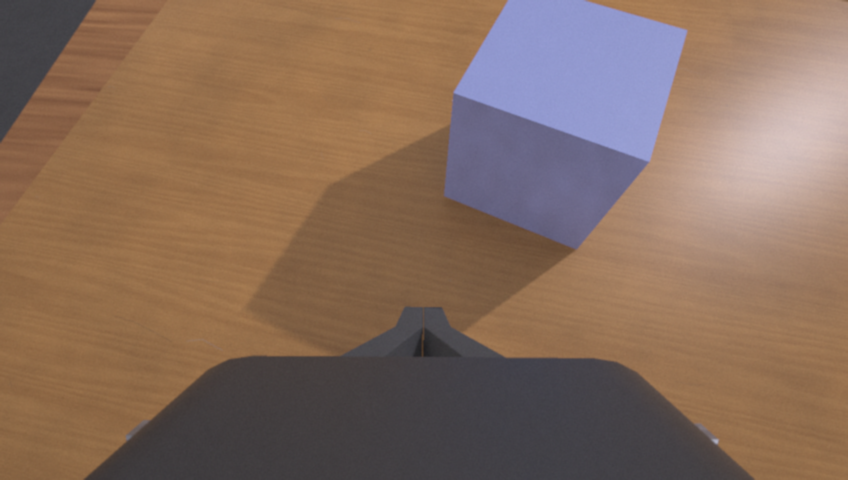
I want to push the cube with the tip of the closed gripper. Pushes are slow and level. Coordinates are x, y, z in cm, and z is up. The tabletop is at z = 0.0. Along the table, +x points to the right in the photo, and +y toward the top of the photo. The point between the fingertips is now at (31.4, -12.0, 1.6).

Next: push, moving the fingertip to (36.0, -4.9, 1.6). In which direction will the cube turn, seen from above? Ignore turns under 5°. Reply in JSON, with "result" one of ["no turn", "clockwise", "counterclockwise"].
{"result": "no turn"}

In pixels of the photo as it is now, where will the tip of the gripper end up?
(526, 171)

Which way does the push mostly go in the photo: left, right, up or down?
up

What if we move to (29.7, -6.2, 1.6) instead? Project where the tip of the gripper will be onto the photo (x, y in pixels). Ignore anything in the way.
(381, 196)

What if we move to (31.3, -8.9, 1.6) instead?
(418, 255)

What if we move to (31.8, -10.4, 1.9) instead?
(432, 285)
